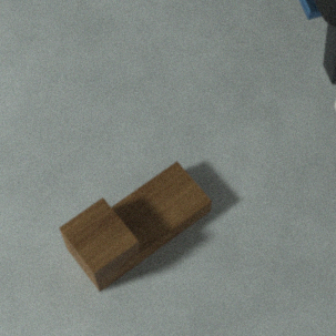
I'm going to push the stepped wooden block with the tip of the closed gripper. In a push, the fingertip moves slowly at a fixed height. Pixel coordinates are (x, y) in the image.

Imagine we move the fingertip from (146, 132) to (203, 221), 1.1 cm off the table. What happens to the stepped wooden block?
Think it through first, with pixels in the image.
In the image, it goes mostly down.
The center of mass is at (127, 229).
The push's line passes right of the center of mass.
Pushing down, right of the center of mass, turns it clockwise.
Answer: It slides, and turns clockwise by about 40° (seen from above).
